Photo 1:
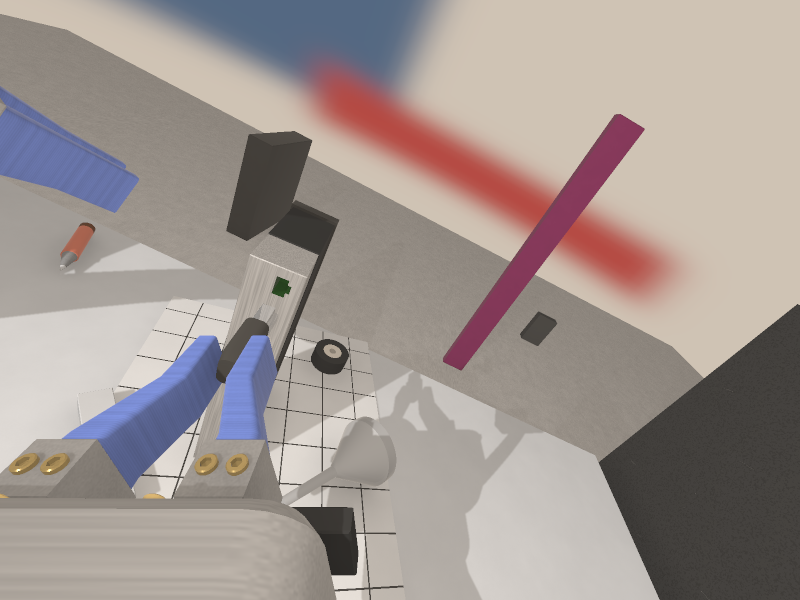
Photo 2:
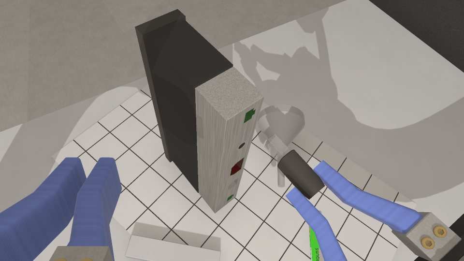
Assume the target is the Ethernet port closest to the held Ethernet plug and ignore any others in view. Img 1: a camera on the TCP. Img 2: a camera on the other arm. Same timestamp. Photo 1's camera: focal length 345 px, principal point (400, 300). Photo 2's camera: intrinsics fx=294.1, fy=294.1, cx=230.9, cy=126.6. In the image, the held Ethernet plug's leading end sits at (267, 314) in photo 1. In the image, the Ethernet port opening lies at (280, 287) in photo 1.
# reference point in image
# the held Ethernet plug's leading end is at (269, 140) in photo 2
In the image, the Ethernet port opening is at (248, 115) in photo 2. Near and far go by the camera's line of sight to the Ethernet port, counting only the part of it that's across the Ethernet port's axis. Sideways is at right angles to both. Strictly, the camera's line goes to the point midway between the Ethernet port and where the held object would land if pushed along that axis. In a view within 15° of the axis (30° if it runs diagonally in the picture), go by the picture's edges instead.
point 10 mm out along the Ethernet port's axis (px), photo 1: (274, 296)
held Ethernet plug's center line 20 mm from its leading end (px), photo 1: (251, 338)
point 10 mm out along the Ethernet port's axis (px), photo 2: (259, 126)
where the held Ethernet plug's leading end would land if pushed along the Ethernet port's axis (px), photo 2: (248, 119)
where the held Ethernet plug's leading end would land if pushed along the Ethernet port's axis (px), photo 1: (279, 294)

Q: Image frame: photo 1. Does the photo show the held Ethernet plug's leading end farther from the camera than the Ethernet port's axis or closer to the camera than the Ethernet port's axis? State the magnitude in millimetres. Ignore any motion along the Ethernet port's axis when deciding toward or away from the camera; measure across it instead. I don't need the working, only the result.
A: 5 mm farther

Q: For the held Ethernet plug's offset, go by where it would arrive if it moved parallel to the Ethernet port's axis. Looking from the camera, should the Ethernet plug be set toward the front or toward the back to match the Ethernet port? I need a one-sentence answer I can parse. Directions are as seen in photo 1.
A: It should be set toward the front.

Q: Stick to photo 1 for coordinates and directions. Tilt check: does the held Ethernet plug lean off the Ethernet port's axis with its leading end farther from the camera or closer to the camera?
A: closer

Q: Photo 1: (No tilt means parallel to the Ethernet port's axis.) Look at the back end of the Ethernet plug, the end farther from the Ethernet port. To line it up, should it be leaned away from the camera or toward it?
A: Toward it
